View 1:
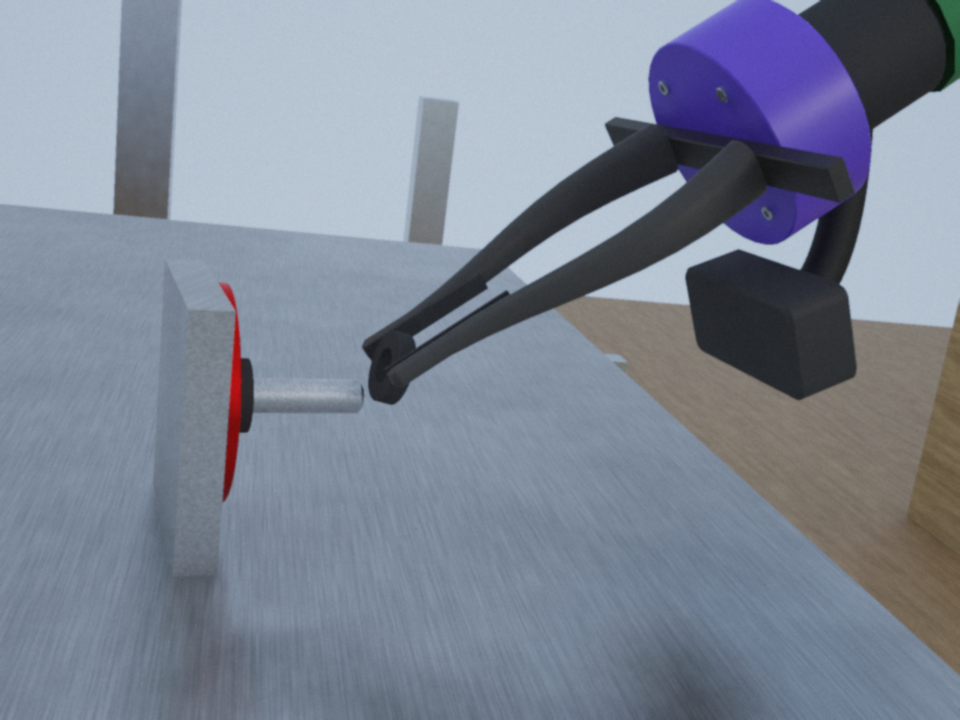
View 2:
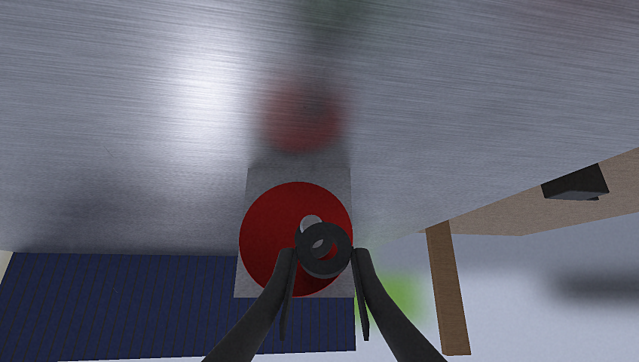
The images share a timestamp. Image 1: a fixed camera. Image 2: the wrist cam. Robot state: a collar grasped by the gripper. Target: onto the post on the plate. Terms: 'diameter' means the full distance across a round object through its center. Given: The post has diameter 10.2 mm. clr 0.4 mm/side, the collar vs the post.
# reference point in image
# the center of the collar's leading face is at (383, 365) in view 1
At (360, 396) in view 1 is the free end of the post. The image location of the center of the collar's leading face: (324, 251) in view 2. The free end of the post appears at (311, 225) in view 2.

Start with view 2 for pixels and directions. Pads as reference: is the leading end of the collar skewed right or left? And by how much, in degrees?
1° right
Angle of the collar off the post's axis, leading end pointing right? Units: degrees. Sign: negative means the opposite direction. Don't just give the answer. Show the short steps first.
Leading end at (324, 251)
10 mm back along its center line: (323, 242)
If it were straight, that would be at (324, 248)
The difference has a component of 0.6 px left
At about 2.63 px/mm, that's 0.6 / 2.63 = 0.2 mm
Its back end leans asin(0.2 / 10) = 1° that way, so its leading end points right
=> +1
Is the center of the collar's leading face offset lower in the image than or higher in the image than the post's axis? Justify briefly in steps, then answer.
Leading end at (324, 251), post at (311, 225)
Gap along the axis ≈ 4.3 mm
Pushed straight on, it lands at (324, 252)
Its miss has a component of 27.5 px down in the image
Scale that way ≈ 2.35 px/mm
Offset = 27.5 / 2.35 = 11.7 mm
=> Lower
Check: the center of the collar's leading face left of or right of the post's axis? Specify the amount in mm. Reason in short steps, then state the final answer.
Leading end at (324, 251), post at (311, 225)
Gap along the axis ≈ 4.3 mm
Pushed straight on, it lands at (324, 252)
Its miss has a component of 13.3 px right
Scale that way ≈ 2.31 px/mm
Offset = 13.3 / 2.31 = 5.8 mm
=> 5.8 mm right
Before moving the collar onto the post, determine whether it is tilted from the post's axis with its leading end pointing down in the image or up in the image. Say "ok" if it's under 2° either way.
Down
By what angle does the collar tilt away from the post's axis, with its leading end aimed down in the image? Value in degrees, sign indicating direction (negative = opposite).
+14
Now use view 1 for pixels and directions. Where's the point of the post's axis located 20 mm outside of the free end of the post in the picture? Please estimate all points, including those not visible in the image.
(423, 397)
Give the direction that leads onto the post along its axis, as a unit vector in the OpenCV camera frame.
[-0.93, -0.02, -0.37]
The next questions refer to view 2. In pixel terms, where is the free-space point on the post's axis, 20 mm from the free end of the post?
(309, 214)
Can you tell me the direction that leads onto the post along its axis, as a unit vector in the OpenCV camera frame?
[0.00, 0.38, 0.93]
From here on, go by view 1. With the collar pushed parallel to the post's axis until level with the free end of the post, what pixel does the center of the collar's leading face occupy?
(369, 365)
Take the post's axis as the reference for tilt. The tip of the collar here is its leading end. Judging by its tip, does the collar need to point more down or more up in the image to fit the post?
down
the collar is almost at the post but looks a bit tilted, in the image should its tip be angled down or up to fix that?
its tip should be angled down.
